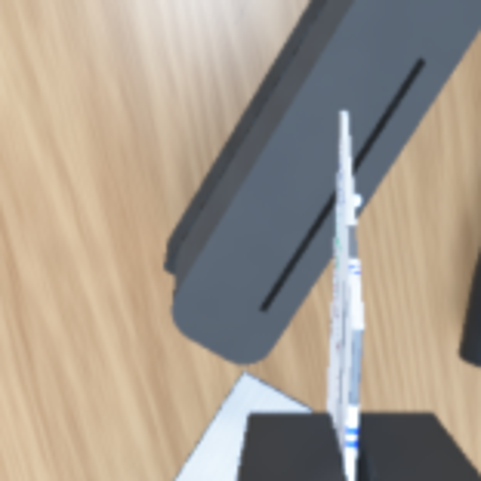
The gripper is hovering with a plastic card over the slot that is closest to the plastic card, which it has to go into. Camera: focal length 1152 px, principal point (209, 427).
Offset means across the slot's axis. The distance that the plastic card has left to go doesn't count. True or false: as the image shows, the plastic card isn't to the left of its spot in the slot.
False
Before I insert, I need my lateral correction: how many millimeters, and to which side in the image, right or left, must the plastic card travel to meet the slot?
4 mm, right
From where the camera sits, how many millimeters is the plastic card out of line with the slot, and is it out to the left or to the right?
4 mm, to the left
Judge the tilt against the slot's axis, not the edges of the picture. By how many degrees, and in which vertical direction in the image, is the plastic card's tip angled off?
6° up
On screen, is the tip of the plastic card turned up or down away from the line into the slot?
up
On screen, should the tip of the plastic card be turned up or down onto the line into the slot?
down
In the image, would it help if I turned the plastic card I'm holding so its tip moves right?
No
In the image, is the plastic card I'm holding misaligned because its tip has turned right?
Yes
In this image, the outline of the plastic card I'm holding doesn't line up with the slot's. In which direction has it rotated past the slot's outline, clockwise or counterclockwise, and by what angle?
Counterclockwise, 31°.
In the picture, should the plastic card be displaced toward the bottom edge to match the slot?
No
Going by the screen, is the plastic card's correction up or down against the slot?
The correction is up on the screen.
